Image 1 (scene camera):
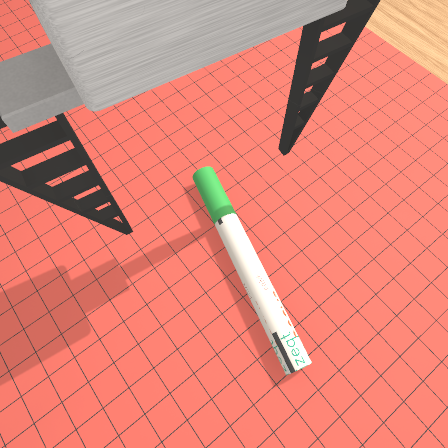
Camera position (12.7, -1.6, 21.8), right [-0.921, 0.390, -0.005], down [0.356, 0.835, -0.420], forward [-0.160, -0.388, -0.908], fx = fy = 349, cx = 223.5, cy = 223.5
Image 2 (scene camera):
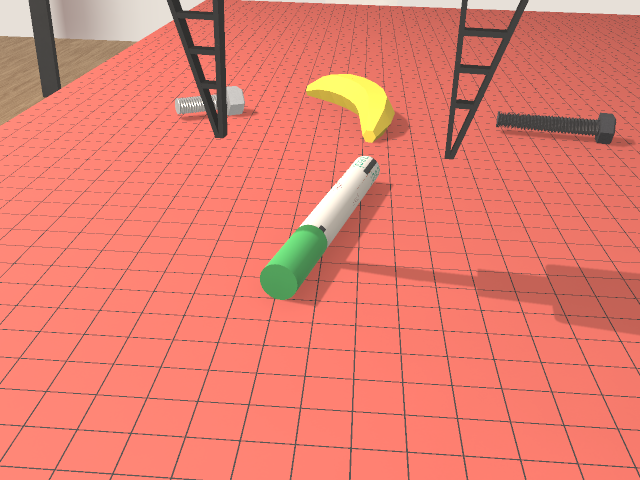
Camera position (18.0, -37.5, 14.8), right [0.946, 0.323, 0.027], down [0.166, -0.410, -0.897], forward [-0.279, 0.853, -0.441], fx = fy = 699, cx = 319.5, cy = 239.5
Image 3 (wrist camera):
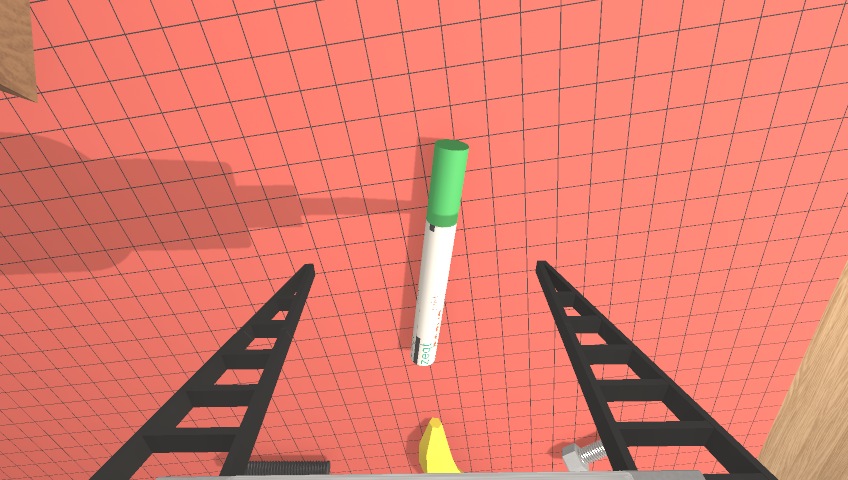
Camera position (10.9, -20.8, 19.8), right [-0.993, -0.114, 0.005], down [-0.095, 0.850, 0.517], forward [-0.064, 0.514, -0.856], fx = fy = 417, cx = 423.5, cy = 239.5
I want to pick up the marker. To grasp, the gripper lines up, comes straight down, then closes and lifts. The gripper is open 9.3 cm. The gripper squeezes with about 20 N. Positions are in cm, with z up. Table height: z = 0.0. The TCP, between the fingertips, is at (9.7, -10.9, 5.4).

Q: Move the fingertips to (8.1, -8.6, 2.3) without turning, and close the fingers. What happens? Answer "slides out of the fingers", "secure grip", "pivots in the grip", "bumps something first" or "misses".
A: misses
